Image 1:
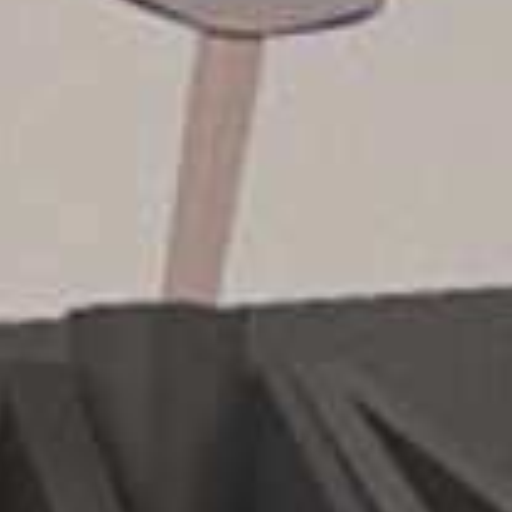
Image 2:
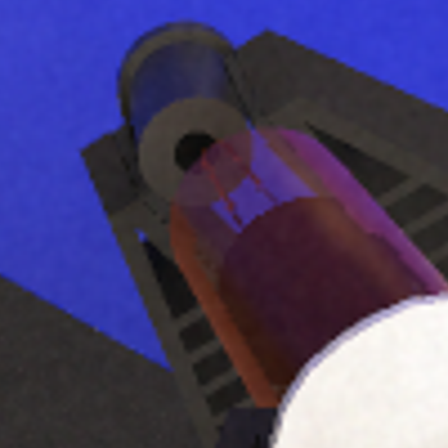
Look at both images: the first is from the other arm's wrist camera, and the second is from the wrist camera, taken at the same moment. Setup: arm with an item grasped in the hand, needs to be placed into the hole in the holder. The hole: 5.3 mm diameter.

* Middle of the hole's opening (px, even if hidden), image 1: (156, 315)
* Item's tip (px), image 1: (188, 306)
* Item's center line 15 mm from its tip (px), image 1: (220, 106)
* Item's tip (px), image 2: (218, 158)
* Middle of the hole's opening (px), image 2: (196, 152)
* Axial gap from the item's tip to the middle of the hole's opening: 0.5 mm
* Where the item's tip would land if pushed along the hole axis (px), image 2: (217, 156)
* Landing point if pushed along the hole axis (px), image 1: (188, 313)
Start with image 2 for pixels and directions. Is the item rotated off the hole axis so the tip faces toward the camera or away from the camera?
Away
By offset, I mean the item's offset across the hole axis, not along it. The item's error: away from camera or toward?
Away from the camera.
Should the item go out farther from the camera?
No
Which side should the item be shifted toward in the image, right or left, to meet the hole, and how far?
Left, 2.4 mm
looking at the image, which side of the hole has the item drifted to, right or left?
right
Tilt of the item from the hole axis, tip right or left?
Left
